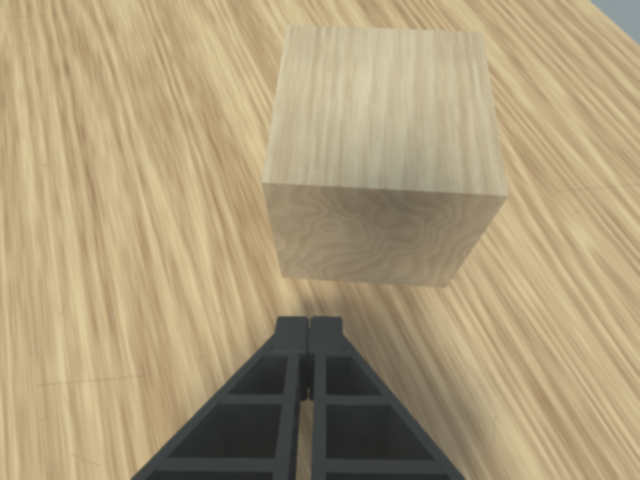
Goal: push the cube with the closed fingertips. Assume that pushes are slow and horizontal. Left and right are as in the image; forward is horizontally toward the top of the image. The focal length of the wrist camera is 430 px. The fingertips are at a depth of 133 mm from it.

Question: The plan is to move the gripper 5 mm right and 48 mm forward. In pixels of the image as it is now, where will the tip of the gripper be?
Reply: (324, 207)

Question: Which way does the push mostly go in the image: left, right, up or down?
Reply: up

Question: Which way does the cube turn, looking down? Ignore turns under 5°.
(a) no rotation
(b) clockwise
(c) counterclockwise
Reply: b

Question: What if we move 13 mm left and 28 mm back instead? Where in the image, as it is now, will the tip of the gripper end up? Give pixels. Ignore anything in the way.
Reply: (260, 438)

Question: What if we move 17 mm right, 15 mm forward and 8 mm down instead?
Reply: (362, 302)
